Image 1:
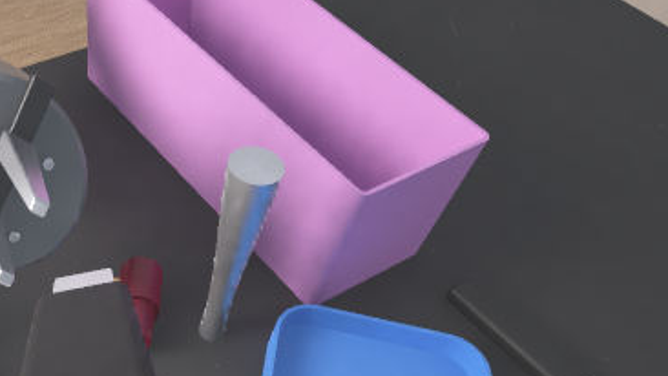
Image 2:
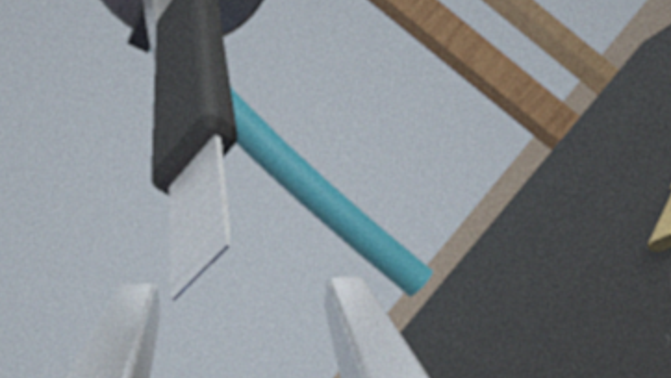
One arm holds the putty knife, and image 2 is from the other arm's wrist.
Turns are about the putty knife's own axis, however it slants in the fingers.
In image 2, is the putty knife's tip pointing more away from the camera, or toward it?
toward

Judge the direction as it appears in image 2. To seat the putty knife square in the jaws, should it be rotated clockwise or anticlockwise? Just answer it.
anticlockwise

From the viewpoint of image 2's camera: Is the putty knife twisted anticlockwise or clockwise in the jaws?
clockwise

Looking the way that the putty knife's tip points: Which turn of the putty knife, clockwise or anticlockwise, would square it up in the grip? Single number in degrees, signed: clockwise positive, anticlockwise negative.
10
